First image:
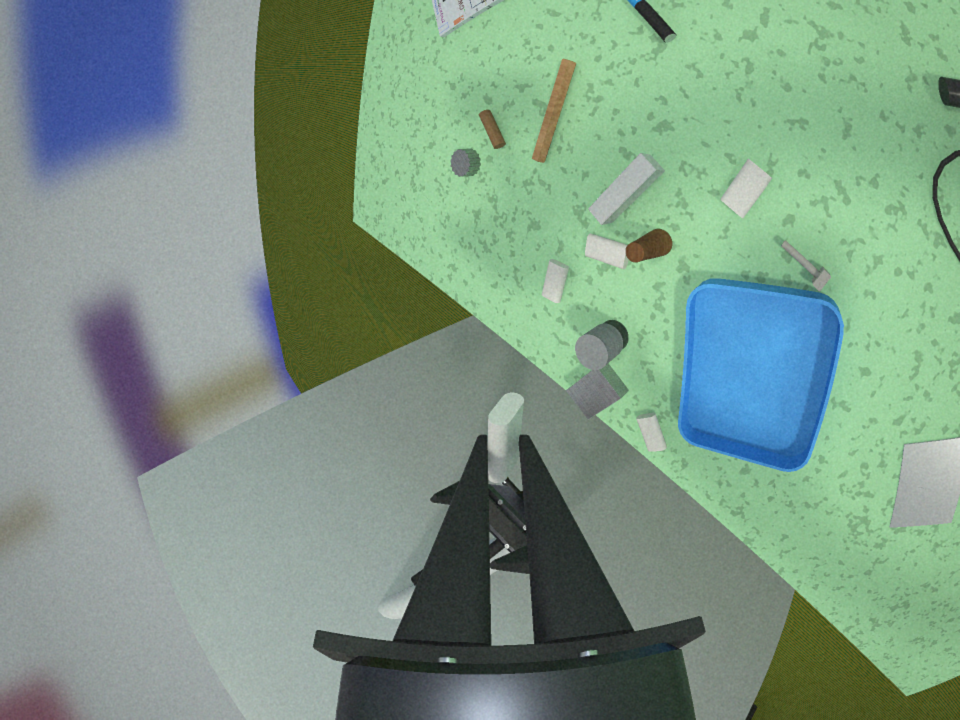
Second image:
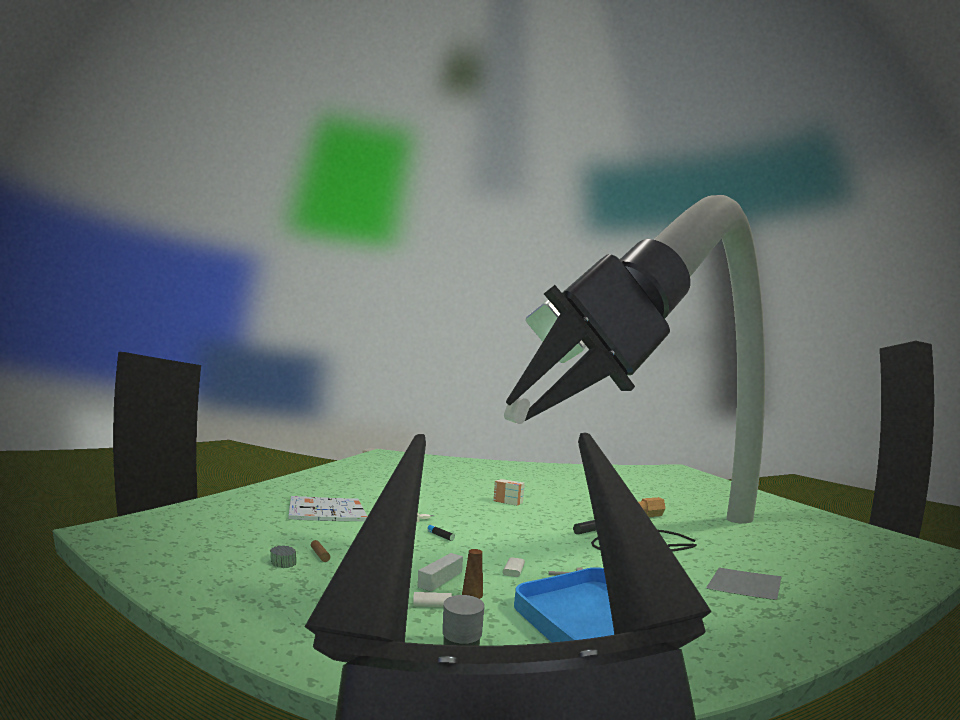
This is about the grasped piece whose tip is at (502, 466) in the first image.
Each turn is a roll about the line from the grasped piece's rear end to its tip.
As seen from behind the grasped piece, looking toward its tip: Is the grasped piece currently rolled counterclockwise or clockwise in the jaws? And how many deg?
clockwise, 29°
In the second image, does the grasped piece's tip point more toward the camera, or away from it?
toward
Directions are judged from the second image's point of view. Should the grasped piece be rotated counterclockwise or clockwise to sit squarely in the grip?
clockwise
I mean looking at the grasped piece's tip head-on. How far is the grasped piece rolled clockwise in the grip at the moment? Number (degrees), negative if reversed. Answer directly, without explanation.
-29
